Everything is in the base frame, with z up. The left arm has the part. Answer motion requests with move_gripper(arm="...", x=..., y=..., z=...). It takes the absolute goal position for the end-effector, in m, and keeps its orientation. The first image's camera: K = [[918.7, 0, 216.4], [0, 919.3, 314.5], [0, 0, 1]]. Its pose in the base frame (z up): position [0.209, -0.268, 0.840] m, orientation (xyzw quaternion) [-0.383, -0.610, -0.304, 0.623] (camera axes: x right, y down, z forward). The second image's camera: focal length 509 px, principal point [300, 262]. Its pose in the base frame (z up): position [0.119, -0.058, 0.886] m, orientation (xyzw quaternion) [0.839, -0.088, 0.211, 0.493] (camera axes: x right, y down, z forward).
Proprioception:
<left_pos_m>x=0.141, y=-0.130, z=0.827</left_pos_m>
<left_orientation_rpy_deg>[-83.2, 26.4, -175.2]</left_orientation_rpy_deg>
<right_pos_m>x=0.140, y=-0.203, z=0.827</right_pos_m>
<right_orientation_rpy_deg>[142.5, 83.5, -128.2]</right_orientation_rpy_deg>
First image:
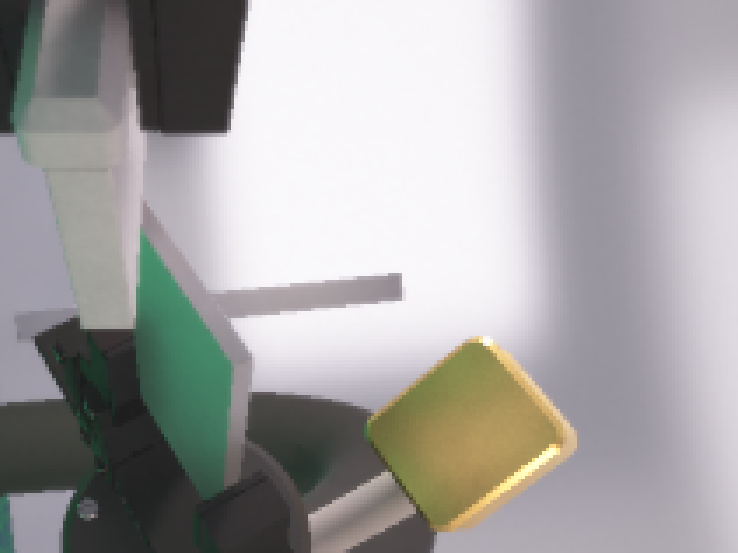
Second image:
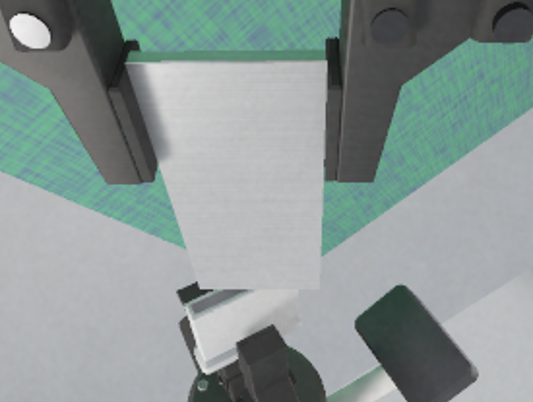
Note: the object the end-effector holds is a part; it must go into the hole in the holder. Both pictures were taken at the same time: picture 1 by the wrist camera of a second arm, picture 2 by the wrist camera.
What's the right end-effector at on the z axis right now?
0.827
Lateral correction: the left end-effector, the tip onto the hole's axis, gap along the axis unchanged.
move_gripper(arm="left", x=0.139, y=-0.131, z=0.820)
